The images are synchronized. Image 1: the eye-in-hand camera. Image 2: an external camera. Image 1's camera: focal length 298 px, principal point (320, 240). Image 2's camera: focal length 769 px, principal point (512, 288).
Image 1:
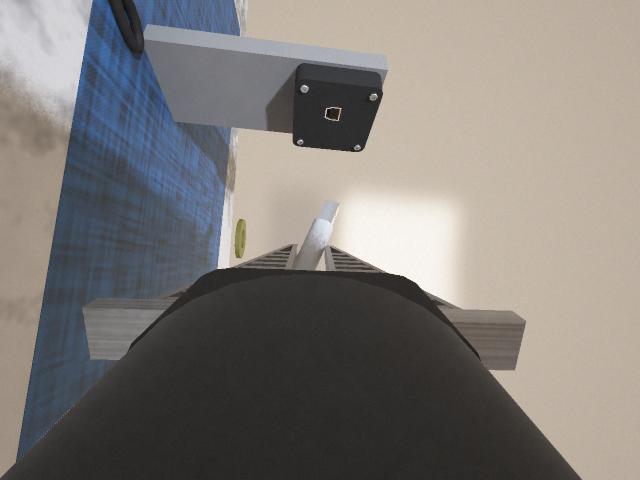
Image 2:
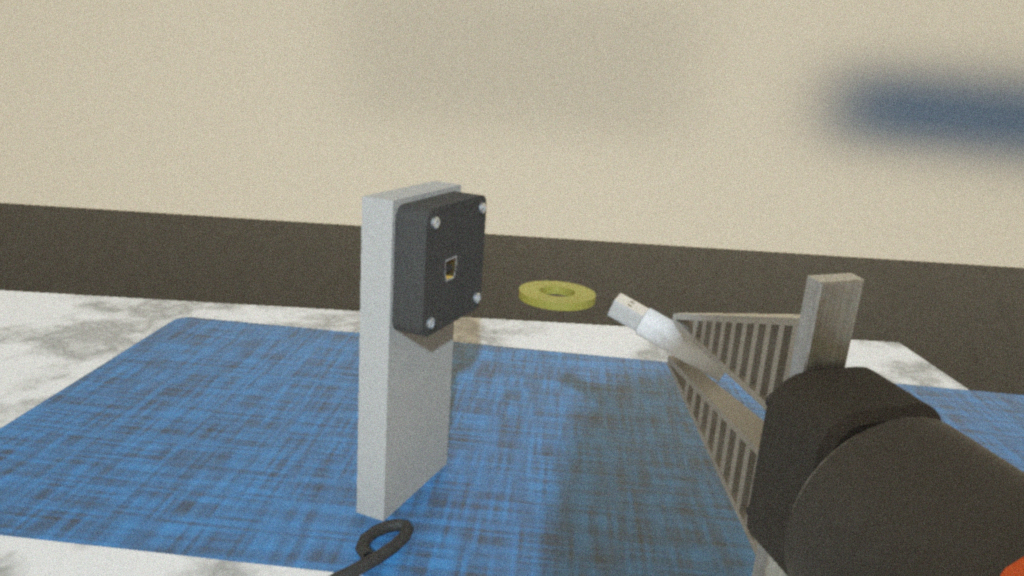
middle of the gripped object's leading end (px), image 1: (332, 205)
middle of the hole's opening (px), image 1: (332, 113)
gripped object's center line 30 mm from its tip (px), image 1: (309, 255)
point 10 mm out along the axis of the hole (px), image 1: (332, 125)
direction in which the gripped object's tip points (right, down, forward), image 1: [0.37, -0.83, 0.42]
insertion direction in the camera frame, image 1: [0.02, -0.90, 0.44]
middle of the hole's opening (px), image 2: (450, 268)
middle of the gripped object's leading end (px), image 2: (613, 304)
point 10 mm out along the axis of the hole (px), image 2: (472, 273)
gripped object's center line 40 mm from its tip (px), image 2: (711, 360)
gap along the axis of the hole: 69.6 mm
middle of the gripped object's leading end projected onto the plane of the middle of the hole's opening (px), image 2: (445, 272)
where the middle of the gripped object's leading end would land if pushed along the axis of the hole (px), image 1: (332, 107)
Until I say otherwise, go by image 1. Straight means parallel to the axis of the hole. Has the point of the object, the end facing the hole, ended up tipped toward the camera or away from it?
Away from it
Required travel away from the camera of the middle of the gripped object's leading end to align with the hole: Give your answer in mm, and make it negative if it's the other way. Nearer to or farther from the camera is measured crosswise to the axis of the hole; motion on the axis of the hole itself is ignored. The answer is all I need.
4.3
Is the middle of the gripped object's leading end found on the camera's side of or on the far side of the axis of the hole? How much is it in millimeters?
camera's side, 4.3 mm
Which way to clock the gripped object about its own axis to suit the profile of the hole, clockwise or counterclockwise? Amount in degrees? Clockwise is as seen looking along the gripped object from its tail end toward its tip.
clockwise, 4 degrees
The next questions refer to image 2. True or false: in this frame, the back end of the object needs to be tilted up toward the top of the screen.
True
